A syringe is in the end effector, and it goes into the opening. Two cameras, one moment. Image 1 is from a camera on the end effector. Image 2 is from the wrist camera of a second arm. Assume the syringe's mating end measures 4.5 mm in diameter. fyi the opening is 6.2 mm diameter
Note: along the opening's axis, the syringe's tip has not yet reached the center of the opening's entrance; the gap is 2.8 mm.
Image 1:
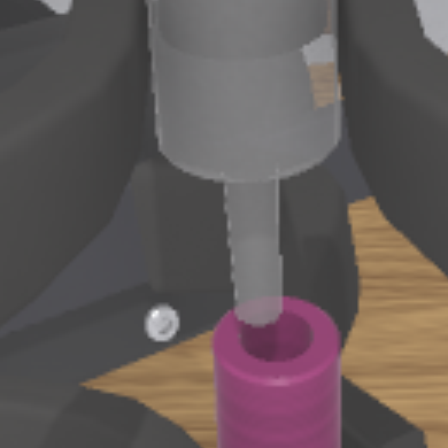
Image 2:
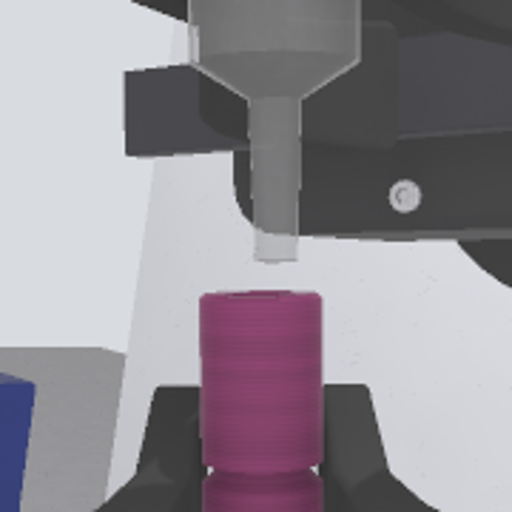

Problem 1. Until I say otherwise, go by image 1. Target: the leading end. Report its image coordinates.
(258, 311)
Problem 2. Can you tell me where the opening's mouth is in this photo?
(275, 335)
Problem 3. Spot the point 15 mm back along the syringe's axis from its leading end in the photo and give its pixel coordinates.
(249, 148)
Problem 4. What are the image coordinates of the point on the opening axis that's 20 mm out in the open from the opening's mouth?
(269, 123)
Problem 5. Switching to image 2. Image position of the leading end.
(276, 261)
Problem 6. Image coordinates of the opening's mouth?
(260, 293)
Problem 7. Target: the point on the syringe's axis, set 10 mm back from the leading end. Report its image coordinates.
(275, 141)
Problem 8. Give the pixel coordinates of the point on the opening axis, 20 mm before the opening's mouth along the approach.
(258, 55)
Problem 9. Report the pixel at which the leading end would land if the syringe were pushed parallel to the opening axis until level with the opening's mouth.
(276, 293)
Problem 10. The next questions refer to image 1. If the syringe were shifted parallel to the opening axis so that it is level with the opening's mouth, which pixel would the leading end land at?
(259, 338)
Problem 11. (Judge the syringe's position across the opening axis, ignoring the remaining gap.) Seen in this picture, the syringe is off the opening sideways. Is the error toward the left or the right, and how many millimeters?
Toward the left, 1.4 mm
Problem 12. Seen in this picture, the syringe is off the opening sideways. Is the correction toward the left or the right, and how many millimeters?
Toward the right, 1.4 mm
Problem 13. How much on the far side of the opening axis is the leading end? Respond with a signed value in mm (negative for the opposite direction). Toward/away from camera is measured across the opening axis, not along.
-0.4
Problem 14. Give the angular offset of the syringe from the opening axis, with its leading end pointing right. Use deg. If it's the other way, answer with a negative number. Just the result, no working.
+1
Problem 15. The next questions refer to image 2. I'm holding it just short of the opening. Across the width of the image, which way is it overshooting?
To the right.
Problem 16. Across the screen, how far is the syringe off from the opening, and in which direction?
1.4 mm to the right
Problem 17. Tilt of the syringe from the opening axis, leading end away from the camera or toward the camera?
Away
